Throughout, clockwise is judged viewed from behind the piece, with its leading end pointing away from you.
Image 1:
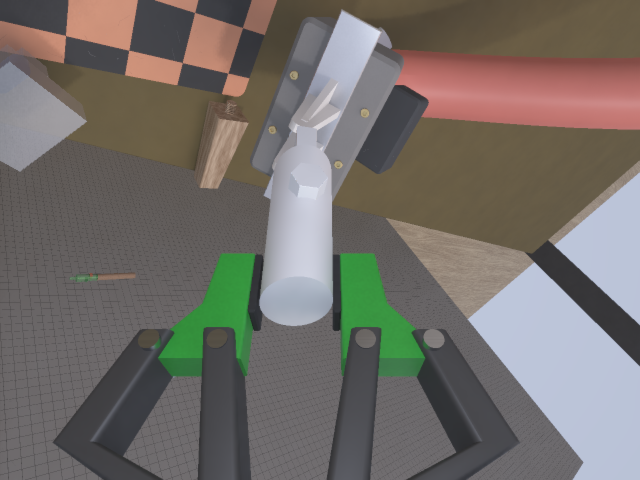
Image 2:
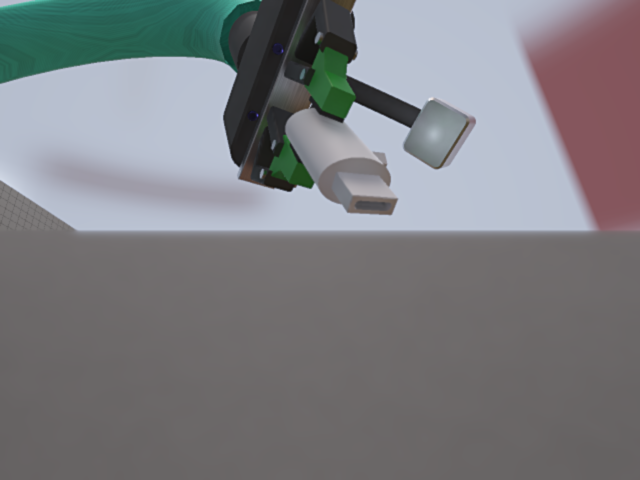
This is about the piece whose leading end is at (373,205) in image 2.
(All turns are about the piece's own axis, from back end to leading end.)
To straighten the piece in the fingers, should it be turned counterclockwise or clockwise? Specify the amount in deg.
Counterclockwise, 11°

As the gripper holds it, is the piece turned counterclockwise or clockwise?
Clockwise

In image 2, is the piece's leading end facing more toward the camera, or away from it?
Toward
